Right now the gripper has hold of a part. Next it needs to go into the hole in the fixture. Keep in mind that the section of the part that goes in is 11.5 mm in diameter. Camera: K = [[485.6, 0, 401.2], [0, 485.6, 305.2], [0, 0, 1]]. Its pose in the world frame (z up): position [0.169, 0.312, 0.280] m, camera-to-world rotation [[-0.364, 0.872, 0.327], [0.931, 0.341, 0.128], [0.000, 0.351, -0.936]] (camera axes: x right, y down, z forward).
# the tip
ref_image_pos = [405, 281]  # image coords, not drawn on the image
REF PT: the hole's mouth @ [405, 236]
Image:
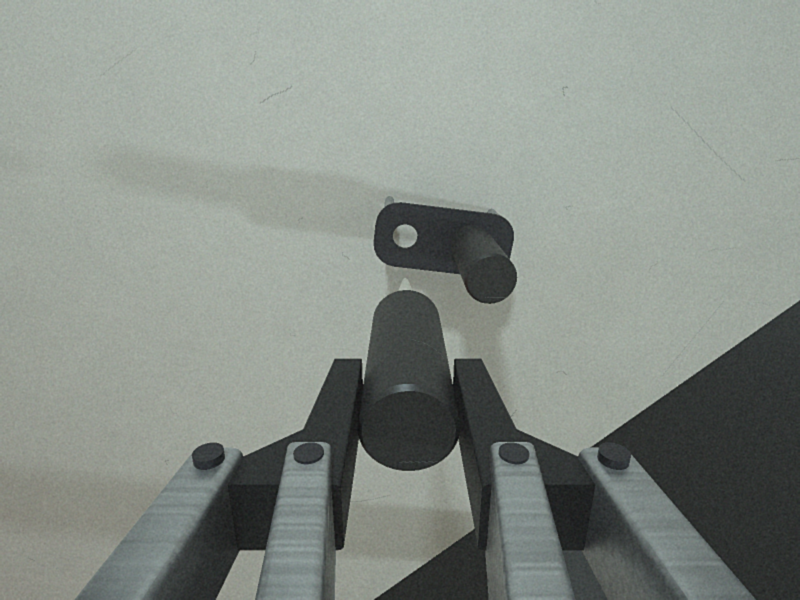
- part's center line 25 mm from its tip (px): [405, 303]
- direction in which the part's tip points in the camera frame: [0.00, -0.35, 0.94]
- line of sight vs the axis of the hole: 13°
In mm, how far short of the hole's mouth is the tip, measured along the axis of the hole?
Unclear when looking along the axis: probably 50 to 76 mm. A side view would help.
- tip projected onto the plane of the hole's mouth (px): [404, 245]
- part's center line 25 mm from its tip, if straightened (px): [405, 303]
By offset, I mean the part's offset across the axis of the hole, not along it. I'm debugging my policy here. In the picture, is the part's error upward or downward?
Downward
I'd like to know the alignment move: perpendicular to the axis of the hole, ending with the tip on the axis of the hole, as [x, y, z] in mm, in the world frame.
[-4.1, -1.3, 0.0]
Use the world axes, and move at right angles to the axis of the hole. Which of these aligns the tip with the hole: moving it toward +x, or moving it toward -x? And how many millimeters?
4.1 mm -x
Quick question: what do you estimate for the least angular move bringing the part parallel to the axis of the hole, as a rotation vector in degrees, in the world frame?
[0, 0, 0]
